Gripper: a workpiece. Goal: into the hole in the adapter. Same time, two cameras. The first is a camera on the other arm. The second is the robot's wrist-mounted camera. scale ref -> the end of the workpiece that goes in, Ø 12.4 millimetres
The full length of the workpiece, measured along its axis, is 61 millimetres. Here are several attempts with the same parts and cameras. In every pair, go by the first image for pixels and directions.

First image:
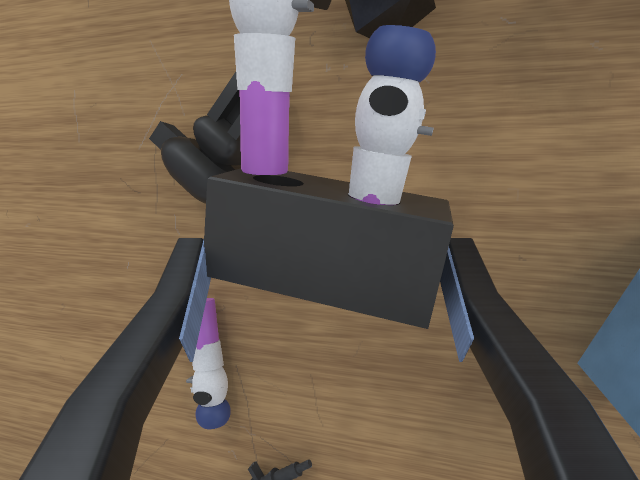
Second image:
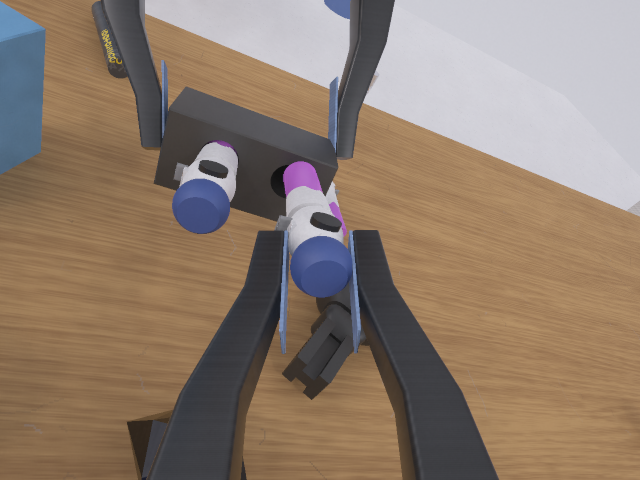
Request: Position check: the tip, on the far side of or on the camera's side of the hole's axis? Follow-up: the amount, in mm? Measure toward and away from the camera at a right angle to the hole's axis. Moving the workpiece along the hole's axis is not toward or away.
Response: Camera's side, 3.8 mm

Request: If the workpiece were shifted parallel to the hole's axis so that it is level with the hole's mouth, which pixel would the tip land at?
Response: (263, 181)

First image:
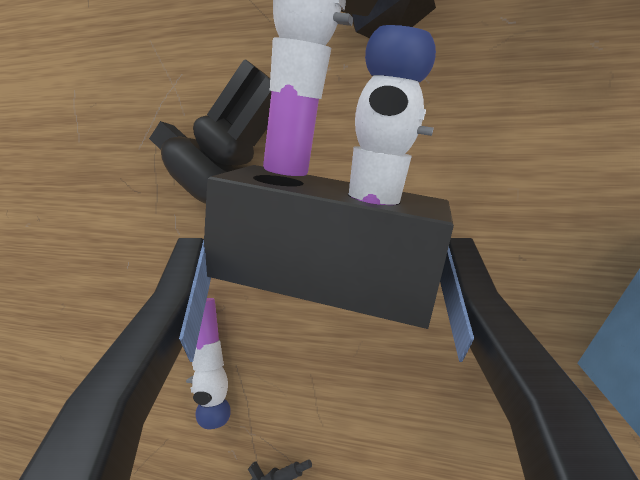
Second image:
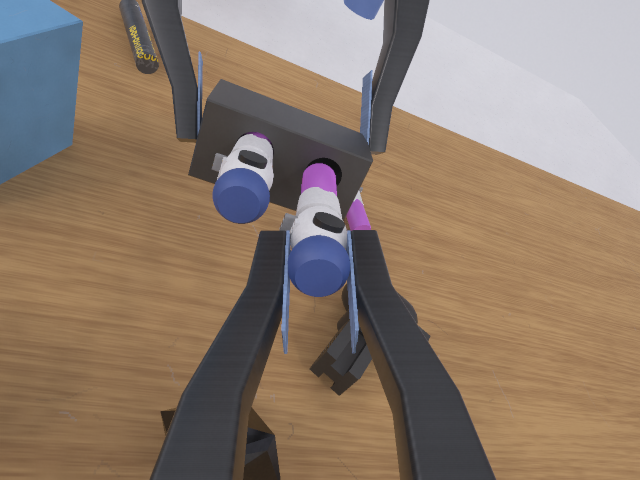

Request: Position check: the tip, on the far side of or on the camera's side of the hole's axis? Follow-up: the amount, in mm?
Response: 0.0 mm

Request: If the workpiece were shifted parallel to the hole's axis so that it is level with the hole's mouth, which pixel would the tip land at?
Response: (284, 181)

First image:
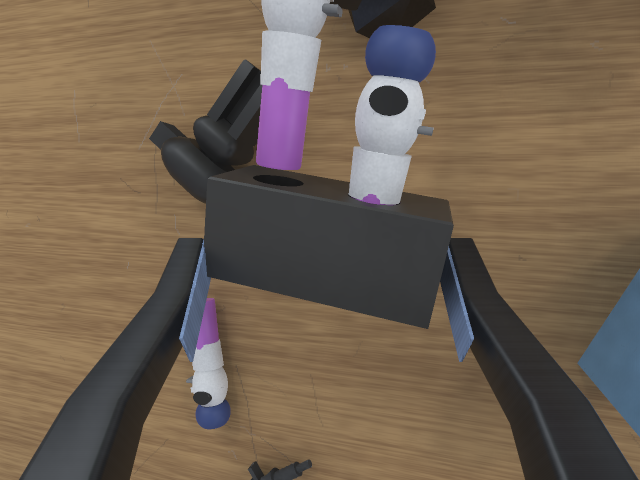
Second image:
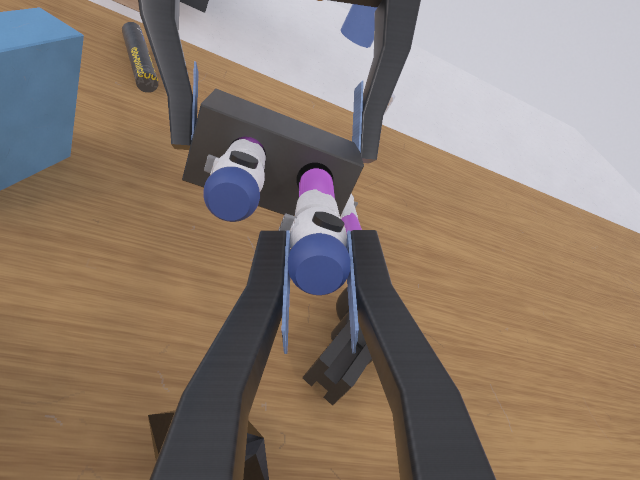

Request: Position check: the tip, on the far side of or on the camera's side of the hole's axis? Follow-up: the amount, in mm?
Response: Camera's side, 0.3 mm

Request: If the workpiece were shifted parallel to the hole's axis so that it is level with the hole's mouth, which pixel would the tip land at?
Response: (276, 180)

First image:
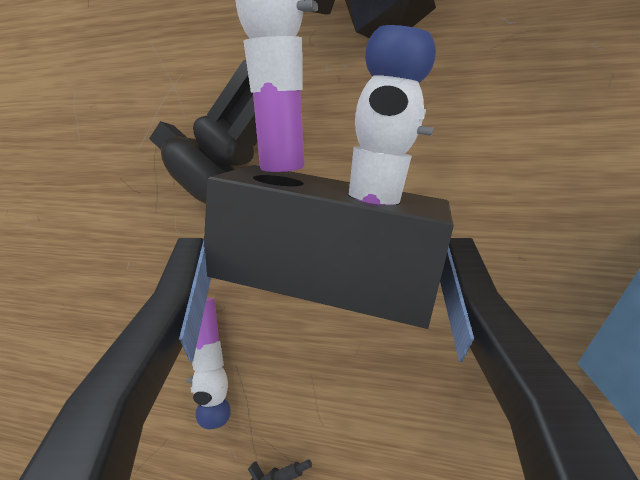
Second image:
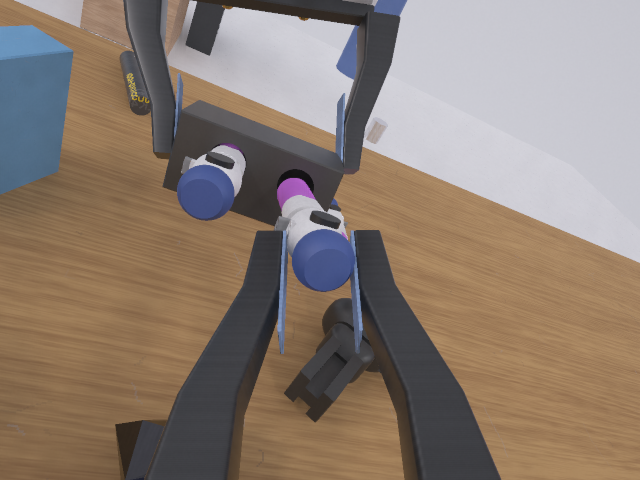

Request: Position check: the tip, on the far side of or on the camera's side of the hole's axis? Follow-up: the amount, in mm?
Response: Far side, 1.3 mm

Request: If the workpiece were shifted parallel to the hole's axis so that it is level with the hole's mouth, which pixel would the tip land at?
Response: (281, 179)

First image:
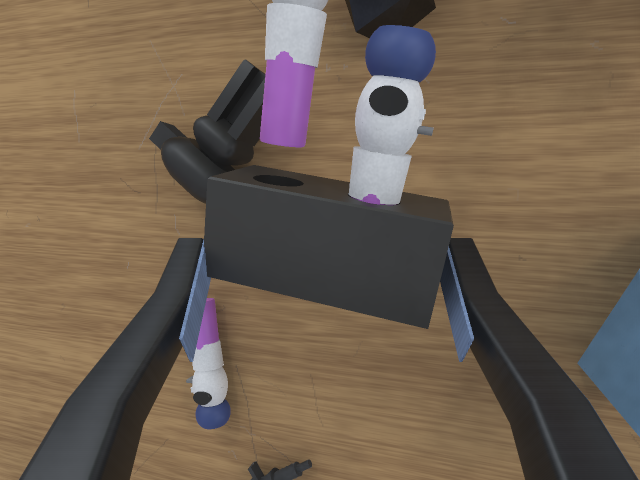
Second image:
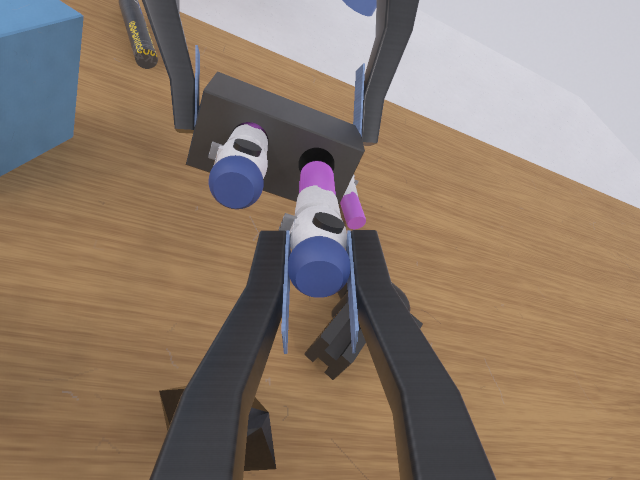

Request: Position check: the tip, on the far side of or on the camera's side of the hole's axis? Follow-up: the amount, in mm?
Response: 0.0 mm

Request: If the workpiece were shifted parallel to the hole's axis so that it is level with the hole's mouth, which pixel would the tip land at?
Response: (278, 180)

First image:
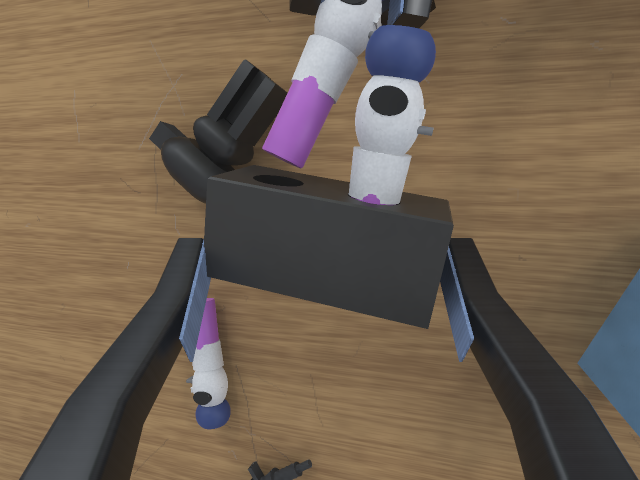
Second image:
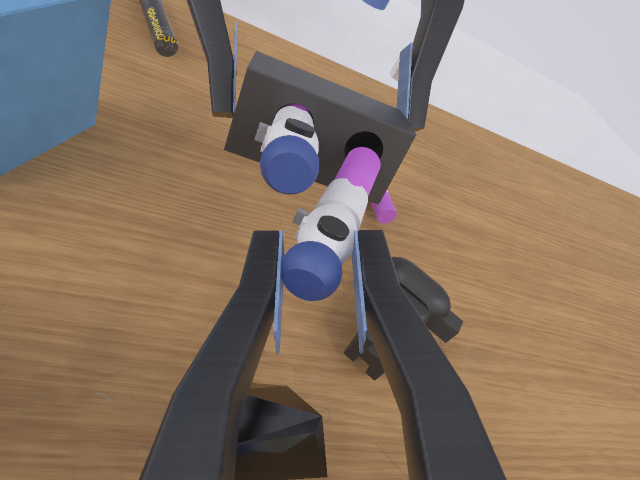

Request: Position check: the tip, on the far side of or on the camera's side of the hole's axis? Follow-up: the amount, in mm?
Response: Far side, 2.1 mm

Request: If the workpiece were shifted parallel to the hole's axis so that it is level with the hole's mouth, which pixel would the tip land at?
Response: (279, 179)
